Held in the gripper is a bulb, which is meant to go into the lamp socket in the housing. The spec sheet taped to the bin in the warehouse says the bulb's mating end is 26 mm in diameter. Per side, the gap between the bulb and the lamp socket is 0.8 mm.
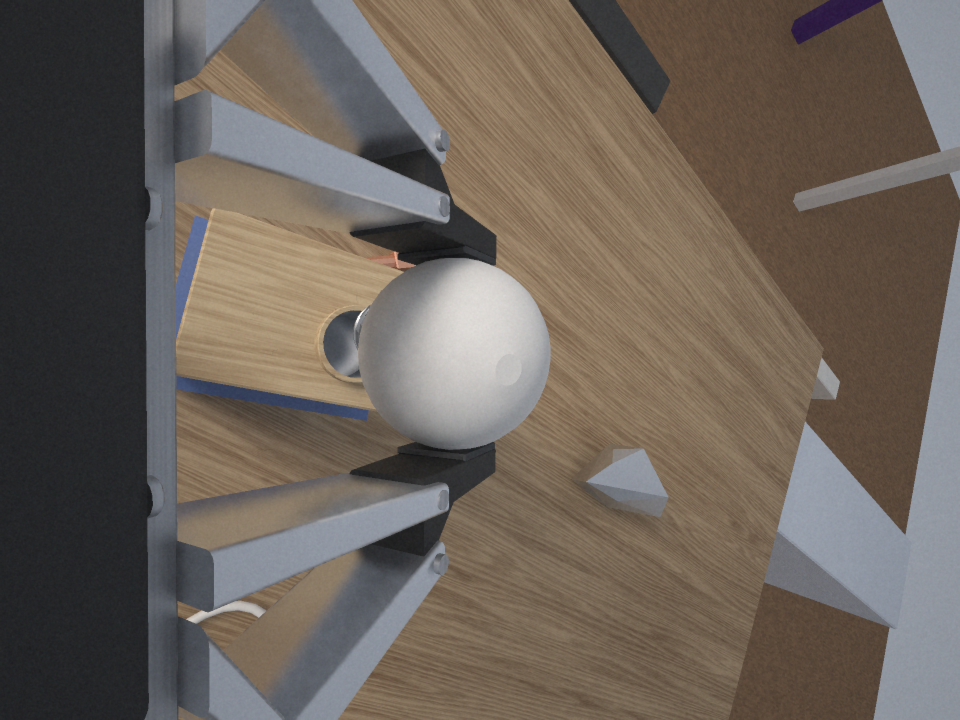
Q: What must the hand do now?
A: Swing the bulb's tail end 10° toward the top of the picture and 3° away from the viewer, pivoting on its leading end. Shift the bulb 2.6 mm toward the bottom of the picture and 7.0 mm toward the viewer. Then guide it straight in.
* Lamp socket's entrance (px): [357, 344]
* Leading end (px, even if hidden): [384, 332]
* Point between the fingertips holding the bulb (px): [464, 353]
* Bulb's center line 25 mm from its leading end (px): [409, 340]
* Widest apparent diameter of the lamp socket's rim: 68 px
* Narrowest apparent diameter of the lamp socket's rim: 65 px
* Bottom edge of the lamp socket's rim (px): [363, 377]
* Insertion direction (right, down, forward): [-0.53, 0.02, 0.84]
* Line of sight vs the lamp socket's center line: 19°
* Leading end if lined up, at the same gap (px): [368, 342]
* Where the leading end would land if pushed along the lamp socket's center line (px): [372, 335]
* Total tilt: 10°
